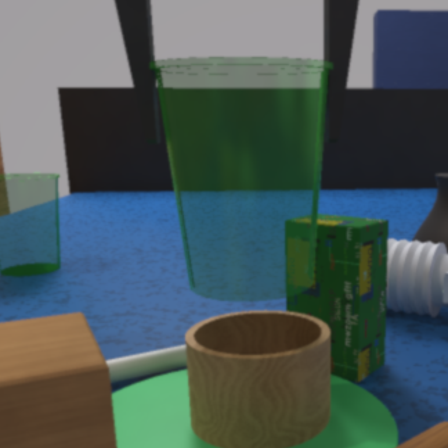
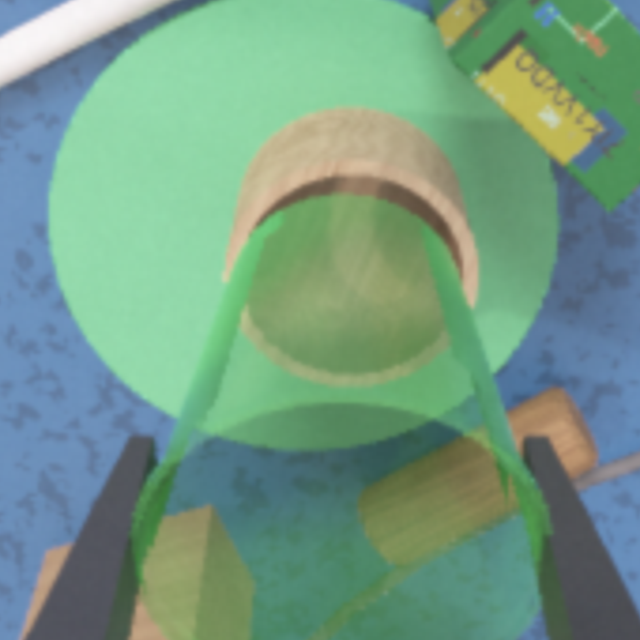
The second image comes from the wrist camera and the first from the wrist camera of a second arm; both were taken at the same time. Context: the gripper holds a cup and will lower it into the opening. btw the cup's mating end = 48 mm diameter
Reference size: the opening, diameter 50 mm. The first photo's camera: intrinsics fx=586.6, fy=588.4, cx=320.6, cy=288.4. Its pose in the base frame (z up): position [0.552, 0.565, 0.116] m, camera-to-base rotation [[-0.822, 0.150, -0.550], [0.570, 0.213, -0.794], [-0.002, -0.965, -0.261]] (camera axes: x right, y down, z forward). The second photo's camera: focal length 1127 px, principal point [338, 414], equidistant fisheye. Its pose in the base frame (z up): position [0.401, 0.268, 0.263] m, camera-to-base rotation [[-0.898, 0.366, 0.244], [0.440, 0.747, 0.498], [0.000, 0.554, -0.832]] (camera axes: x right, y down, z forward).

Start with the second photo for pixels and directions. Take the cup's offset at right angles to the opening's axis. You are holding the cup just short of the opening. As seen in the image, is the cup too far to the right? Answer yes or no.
No

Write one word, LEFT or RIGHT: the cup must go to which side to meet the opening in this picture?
RIGHT

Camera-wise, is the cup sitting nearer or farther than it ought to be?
nearer

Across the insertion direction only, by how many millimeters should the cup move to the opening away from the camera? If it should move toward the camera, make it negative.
+4.7 mm

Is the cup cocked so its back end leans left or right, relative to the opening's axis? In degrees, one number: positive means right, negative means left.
-1

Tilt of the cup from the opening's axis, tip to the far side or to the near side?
Near side

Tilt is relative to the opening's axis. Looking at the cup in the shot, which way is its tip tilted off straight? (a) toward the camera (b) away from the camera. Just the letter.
a
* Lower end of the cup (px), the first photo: [252, 282]
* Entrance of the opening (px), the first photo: [258, 331]
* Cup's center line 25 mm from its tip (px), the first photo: [249, 219]
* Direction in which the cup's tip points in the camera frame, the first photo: [0.01, 0.96, 0.30]
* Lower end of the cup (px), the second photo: [344, 300]
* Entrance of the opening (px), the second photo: [351, 279]
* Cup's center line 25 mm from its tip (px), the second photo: [343, 366]
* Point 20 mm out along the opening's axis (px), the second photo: [352, 322]
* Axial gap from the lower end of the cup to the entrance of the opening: 18.8 mm
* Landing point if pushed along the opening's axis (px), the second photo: [344, 260]
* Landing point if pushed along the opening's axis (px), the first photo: [253, 328]
